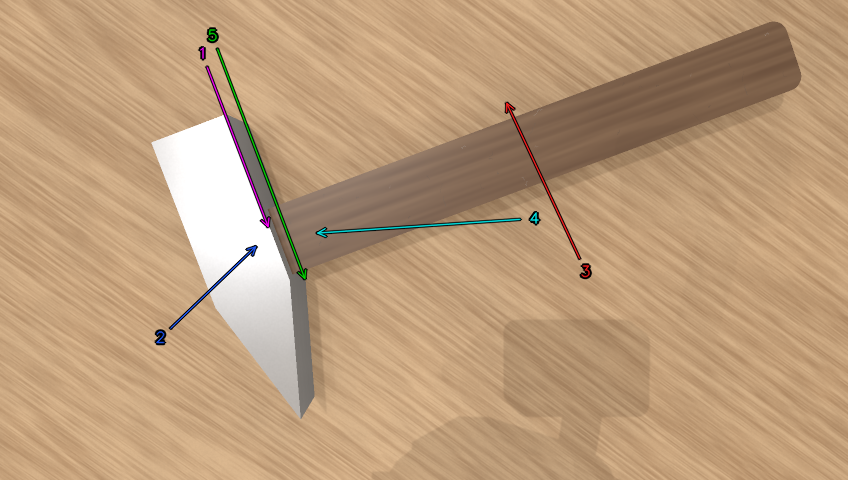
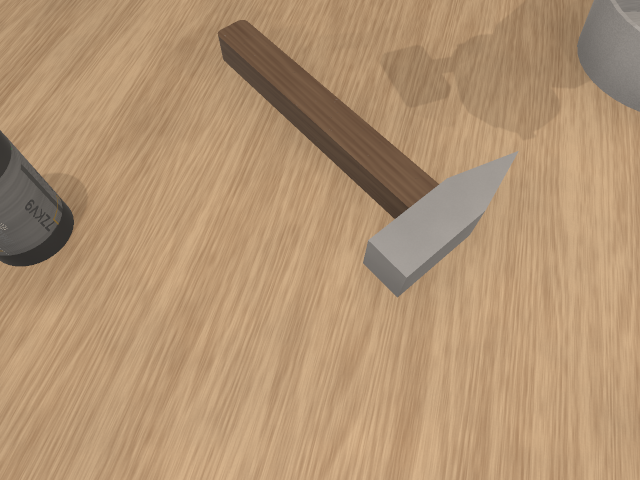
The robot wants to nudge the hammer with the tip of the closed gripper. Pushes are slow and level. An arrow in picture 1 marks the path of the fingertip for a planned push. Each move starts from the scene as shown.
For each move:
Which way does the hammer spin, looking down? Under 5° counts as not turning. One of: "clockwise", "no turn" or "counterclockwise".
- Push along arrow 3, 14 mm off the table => counterclockwise
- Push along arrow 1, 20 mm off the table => no turn
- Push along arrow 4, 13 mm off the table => counterclockwise
